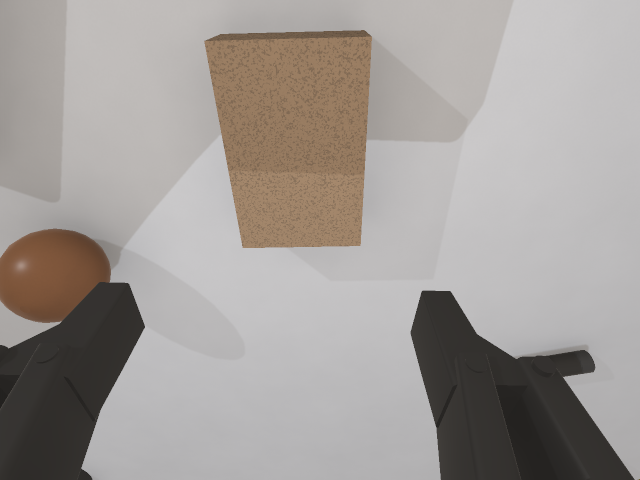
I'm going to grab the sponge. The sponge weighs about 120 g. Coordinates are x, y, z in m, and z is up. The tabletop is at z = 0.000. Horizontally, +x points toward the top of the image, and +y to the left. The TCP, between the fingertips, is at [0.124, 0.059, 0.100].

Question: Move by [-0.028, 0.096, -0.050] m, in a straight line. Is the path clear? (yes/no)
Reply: yes
